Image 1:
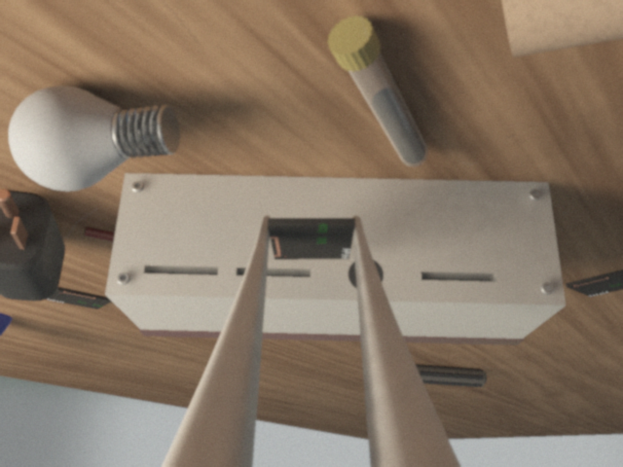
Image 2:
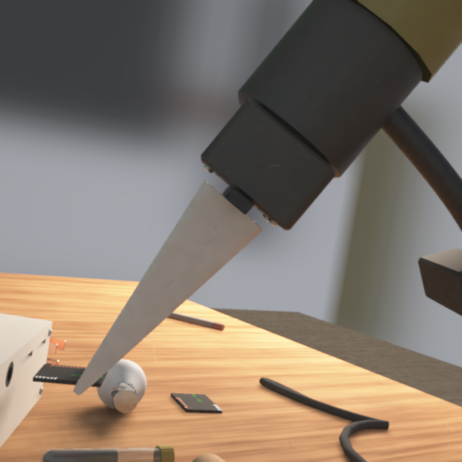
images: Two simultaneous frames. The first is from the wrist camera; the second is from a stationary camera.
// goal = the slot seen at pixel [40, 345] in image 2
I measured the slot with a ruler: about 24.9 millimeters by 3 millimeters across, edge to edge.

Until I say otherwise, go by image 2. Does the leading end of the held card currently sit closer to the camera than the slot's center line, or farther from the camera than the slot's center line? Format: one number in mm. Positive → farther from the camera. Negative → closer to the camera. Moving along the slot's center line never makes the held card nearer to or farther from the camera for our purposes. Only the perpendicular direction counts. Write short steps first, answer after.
Image 2: leading end at (38, 372), slot at (40, 345)
Image 1: leading end at (311, 256), slot at (181, 270)
Let g be the gap along the axis, d the offset away from image 2's camera, and s the offset downward in image 2
s ≈ 13.6 mm
In image 2 it looks 1.6 mm out along the axis: 0.98 g + 0.19 d = 1.6
In image 1 it looks 37.8 mm across the axis (right is positive): -0.66 d + 0.75 s = 37.8
Solving: g = 9.7 mm, d = -41.8 mm
Final answer: -41.8

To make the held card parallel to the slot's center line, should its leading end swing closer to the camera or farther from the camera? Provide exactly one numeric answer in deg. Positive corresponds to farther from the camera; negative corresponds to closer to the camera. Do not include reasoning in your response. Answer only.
-1

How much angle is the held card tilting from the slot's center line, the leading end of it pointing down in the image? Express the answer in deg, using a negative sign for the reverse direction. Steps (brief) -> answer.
Leading end at (38, 372)
30 mm back along its center line: (100, 377)
If it were straight, that would be at (99, 381)
The difference has a component of 3.9 px up in the image
At about 2.09 px/mm, that's 3.9 / 2.09 = 1.9 mm
Its rear end leans asin(1.9 / 30) = 4° that way, so its leading end points down in the image
Final answer: 4

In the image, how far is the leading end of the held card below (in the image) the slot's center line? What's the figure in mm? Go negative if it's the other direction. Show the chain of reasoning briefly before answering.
Leading end at (38, 372), slot at (40, 345)
Gap along the axis ≈ 9.5 mm
Pushed straight in, it lands at (19, 369)
Its miss has a component of 26.8 px down in the image
Scale that way ≈ 1.97 px/mm
Offset = 26.8 / 1.97 = 13.6 mm
Final answer: 13.6
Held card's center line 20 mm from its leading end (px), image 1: (311, 235)
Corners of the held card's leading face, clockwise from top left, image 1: (274, 253), (349, 253), (349, 259), (274, 259)
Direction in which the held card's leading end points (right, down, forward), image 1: [0.01, 0.34, 0.94]
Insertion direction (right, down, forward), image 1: [0.00, 0.39, 0.92]
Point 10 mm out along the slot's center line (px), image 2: (58, 348)
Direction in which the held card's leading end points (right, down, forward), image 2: [-0.99, -0.10, -0.05]
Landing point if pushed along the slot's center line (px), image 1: (311, 266)
